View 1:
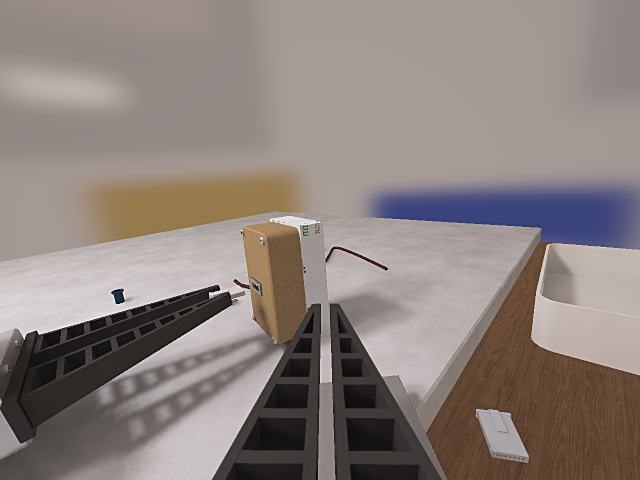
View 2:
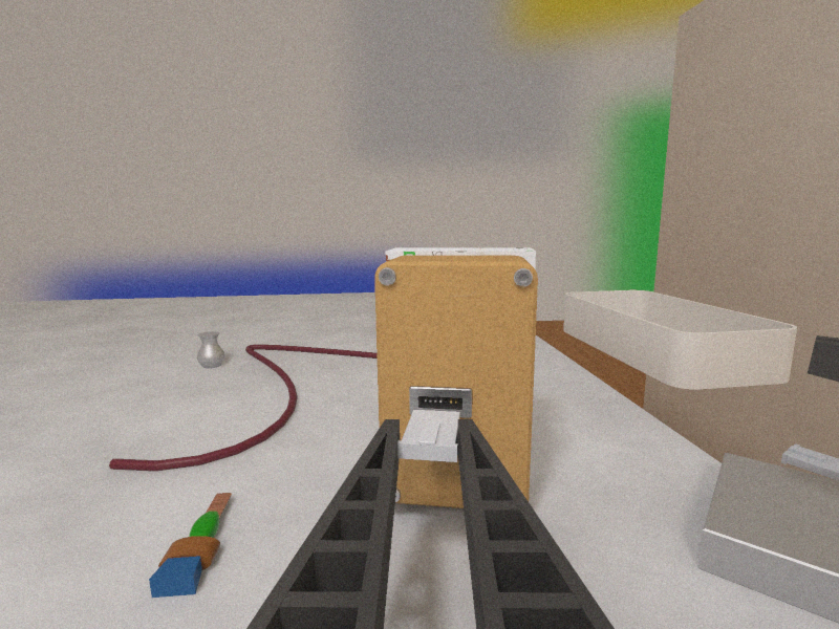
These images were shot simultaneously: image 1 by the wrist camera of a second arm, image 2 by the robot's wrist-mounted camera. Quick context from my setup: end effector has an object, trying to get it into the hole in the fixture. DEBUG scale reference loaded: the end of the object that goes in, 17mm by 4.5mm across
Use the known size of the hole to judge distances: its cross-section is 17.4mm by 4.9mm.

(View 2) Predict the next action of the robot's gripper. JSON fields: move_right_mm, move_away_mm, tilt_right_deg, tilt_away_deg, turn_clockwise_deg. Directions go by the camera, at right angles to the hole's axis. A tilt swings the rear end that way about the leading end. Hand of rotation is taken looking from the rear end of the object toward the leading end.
{"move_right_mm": 0.1, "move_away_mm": 0.0, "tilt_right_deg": 0, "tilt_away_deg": 0, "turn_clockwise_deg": 0}
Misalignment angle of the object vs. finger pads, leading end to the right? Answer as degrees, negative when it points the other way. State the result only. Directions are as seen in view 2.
+7
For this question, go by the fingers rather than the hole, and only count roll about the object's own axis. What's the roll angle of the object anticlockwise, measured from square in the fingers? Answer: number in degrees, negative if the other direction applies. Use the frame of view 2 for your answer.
0
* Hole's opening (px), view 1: [255, 286]
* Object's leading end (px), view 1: [242, 290]
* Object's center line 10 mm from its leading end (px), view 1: [231, 293]
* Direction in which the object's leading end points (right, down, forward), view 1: [0.84, -0.18, 0.52]
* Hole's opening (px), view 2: [440, 402]
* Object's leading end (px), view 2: [436, 416]
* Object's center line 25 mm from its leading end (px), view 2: [427, 449]
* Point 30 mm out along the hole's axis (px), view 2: [431, 438]
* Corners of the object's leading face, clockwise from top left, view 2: [413, 409], [460, 411], [460, 423], [413, 420]
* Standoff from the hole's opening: 12.6 mm
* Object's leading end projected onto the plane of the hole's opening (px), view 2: [439, 402]
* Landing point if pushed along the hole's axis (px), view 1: [255, 286]
